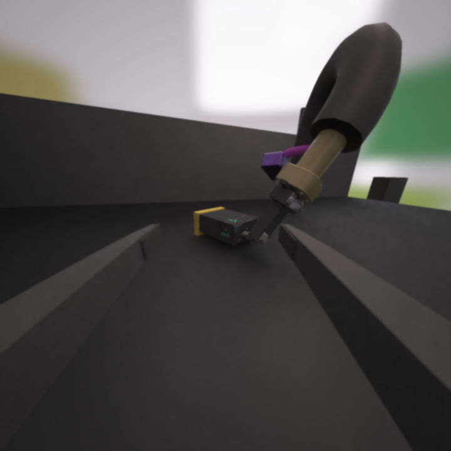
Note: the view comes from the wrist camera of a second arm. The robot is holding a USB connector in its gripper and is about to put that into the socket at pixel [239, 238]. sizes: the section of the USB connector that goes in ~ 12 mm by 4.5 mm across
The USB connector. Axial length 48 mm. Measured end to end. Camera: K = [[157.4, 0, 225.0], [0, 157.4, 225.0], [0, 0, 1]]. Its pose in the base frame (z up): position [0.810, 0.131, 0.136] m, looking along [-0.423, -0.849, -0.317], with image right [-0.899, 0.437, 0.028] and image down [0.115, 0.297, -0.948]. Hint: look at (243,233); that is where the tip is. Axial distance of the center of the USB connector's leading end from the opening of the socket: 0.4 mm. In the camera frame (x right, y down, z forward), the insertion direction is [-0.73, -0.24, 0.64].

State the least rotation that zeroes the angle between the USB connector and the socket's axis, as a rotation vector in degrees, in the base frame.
[-1, 0, 3]
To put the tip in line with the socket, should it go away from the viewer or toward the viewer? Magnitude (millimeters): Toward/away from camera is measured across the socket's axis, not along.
Unclear from this view: probably between 15.0 mm toward and 1.0 mm toward. I'd look again from closer, or from another side.
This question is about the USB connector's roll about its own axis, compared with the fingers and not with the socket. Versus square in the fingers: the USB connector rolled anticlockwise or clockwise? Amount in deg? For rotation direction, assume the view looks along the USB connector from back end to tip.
Can't tell exactly from this view: probably between 1° anticlockwise and 66° anticlockwise. A closer look or another angle would help.
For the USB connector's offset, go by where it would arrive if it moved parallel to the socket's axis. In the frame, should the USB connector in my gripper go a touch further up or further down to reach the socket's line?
down
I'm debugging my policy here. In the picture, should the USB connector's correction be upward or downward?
Downward
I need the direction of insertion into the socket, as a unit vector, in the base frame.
[0.35, -0.93, 0.00]
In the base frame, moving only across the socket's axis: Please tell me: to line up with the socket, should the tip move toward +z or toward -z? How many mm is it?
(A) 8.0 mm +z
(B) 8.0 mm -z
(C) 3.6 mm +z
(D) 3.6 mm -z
B
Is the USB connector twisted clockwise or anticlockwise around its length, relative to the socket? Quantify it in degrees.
Unclear from this view: somewhere between 6° clockwise and 59° anticlockwise. A closer look or another angle would help.
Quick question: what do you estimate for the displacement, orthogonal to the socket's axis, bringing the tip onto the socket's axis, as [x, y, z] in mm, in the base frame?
[9.7, 3.7, -8.0]
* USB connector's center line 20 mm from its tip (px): (252,236)
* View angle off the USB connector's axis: 54°
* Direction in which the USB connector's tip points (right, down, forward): [-0.70, -0.22, 0.68]
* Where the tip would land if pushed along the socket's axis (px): (243,233)
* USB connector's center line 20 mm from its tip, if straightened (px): (252,236)
